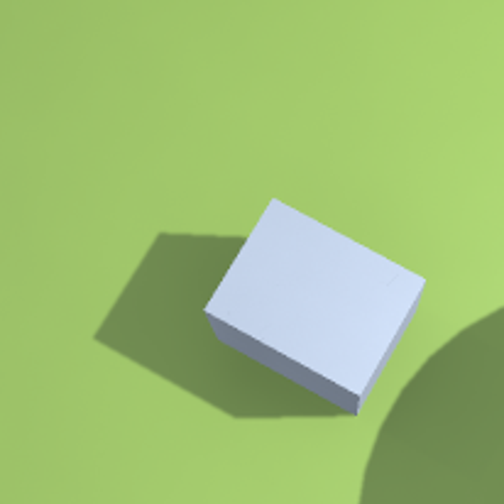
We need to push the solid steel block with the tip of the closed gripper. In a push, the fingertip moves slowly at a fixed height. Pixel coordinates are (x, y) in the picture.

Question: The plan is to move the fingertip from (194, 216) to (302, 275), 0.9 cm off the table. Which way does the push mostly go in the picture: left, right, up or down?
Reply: right

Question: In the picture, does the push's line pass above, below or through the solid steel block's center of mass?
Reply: Above it

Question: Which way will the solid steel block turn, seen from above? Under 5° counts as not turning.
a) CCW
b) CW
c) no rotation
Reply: b
